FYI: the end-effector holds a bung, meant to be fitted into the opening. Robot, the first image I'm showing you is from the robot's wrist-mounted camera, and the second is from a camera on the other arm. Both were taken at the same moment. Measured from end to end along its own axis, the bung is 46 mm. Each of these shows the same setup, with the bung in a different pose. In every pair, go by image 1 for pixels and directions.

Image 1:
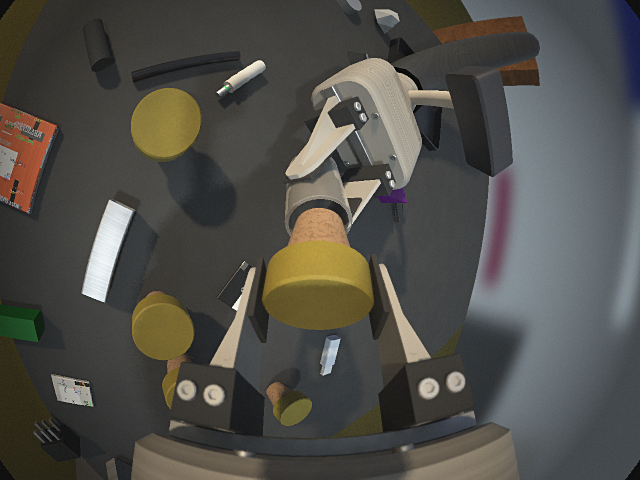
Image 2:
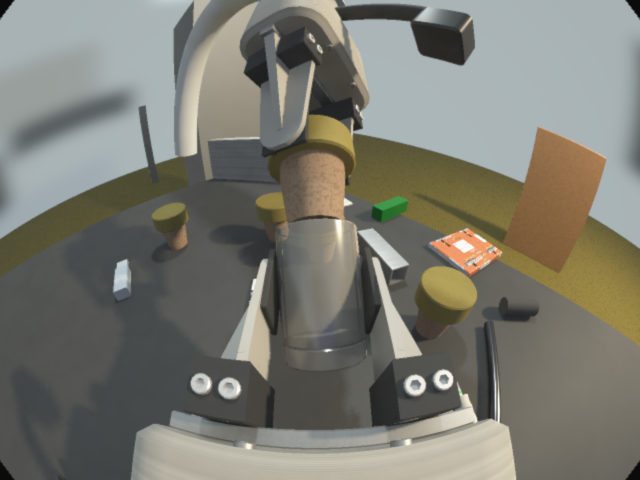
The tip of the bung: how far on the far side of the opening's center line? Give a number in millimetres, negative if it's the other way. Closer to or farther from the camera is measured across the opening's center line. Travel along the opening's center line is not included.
0.0
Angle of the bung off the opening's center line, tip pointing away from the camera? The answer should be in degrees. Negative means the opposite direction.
-1.8
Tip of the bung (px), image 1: (319, 226)

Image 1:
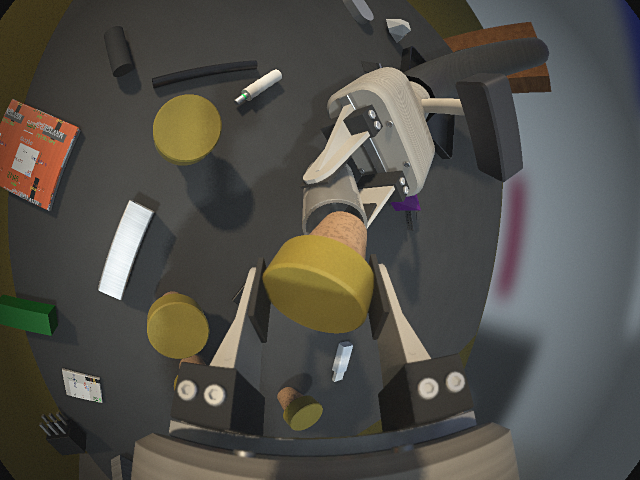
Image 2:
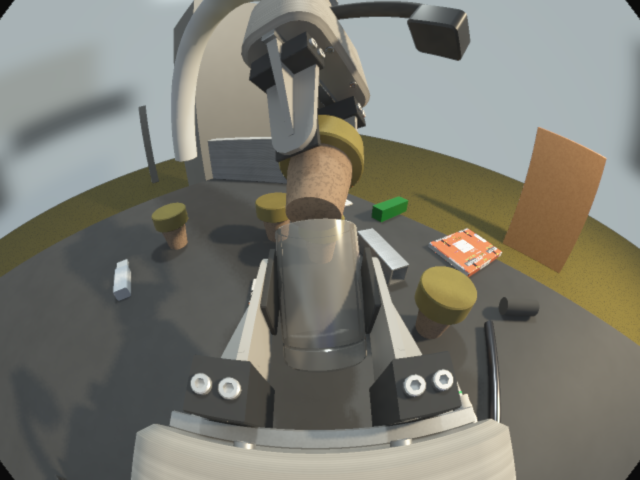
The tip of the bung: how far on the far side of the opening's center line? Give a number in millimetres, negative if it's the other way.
-1.0
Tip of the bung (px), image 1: (344, 231)

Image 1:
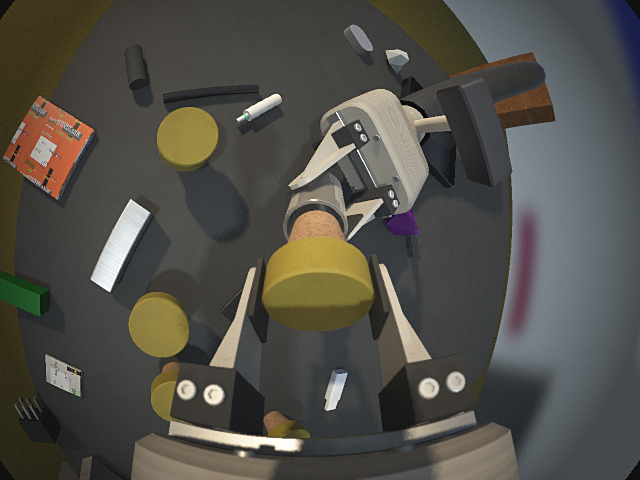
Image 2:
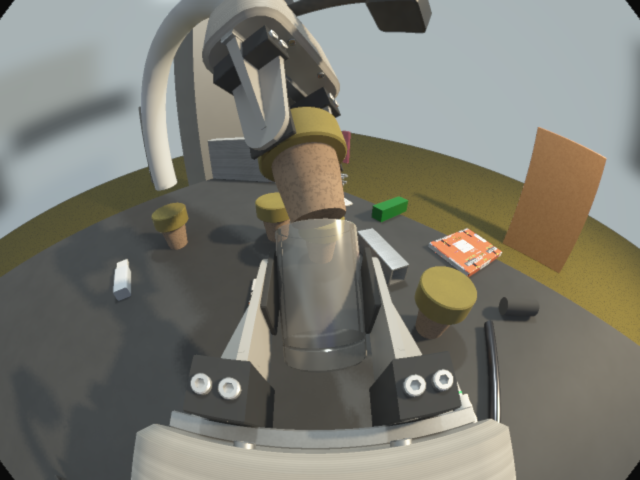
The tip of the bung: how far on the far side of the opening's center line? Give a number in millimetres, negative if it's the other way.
-2.6
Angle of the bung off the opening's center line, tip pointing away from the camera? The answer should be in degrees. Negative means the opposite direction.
-9.2
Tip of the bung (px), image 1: (316, 229)

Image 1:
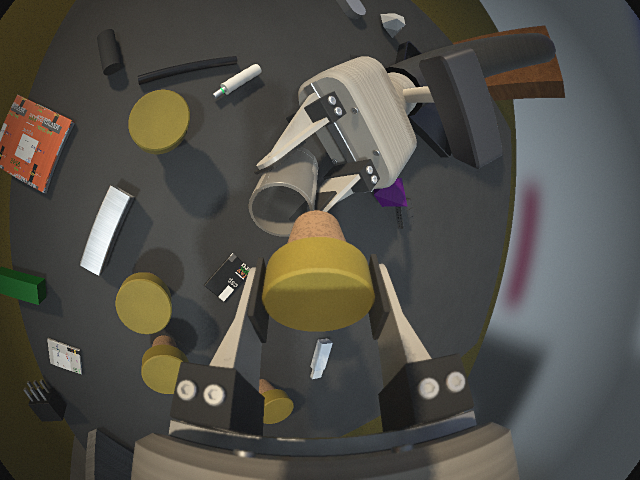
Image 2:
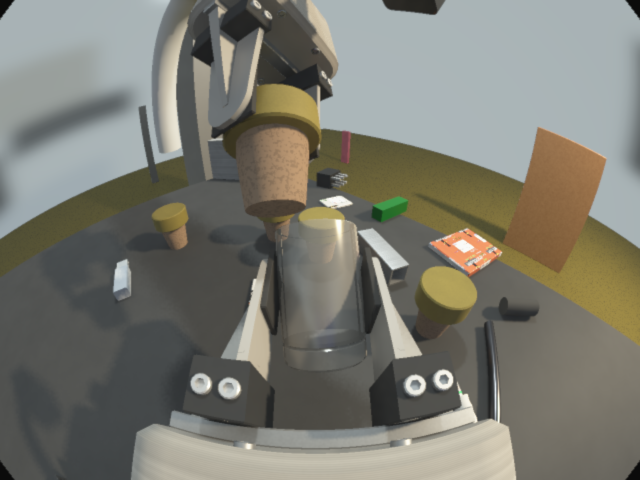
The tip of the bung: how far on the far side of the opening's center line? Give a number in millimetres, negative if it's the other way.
2.7
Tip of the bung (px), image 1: (316, 229)

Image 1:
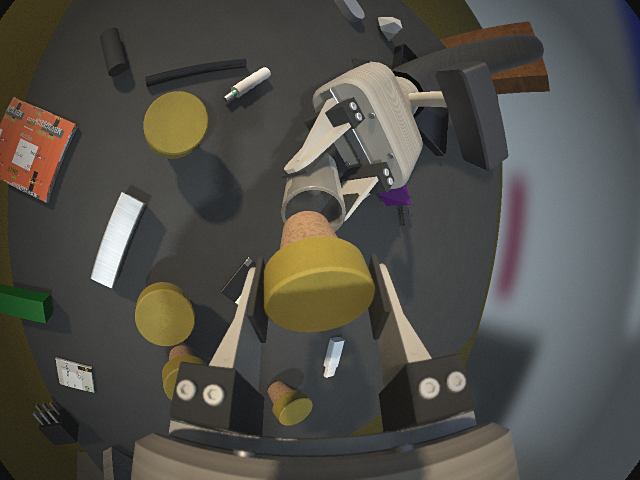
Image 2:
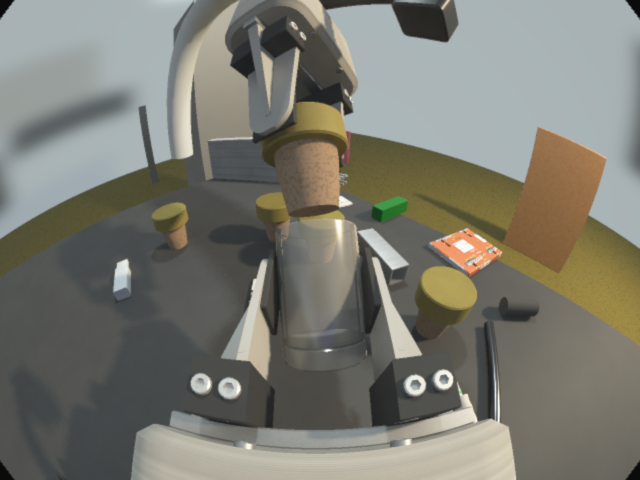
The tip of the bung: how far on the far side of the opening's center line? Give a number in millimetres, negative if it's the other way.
2.5
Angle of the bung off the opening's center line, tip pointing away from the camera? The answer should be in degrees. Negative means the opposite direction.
0.0
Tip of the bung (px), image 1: (306, 230)
